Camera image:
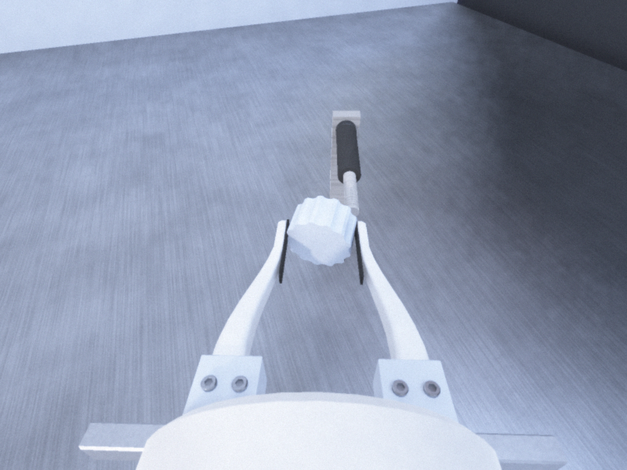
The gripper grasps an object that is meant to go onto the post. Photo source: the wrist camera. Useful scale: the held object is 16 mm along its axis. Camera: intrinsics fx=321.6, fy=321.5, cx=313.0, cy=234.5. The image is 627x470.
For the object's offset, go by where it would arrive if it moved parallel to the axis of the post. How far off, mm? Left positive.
12.3 mm
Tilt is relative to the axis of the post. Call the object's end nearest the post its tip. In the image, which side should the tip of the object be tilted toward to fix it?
Left
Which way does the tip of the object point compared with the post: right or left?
Right
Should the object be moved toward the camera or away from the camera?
away from the camera
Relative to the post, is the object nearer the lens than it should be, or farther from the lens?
Nearer
